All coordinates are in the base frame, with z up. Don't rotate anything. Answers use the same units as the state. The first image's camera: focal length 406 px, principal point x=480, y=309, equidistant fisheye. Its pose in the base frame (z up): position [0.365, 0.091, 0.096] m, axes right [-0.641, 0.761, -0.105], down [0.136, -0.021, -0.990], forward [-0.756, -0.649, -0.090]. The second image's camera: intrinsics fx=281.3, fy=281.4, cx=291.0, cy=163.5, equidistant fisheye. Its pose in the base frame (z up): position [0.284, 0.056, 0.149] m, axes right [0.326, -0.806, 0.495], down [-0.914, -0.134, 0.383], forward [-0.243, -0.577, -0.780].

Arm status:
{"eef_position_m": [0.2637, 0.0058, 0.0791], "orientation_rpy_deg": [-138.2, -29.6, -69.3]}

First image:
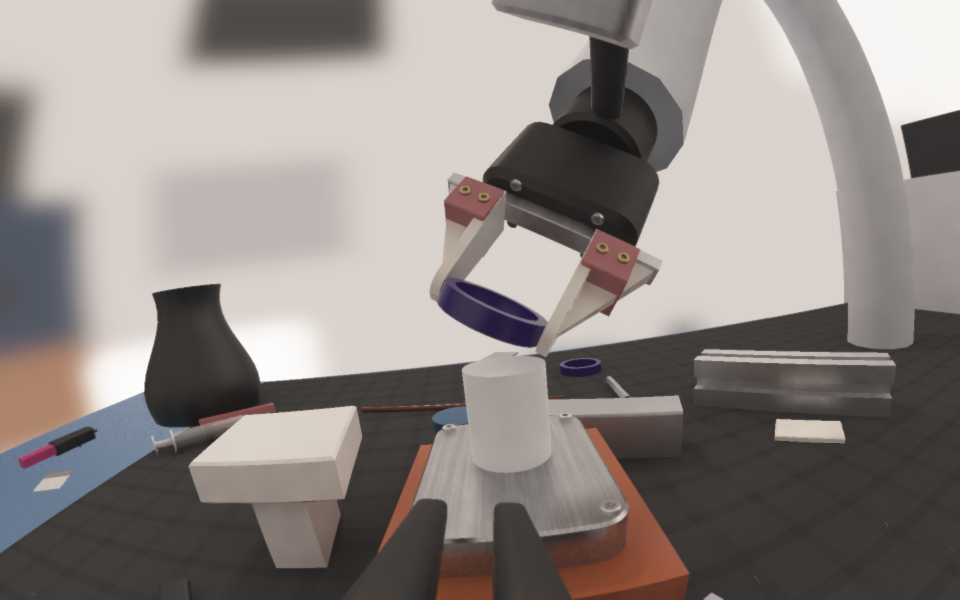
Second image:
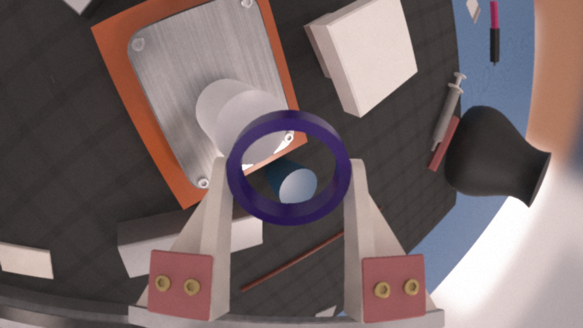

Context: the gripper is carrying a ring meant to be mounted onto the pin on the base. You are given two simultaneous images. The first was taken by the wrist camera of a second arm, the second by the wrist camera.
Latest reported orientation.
[-138.2, -29.6, -69.3]
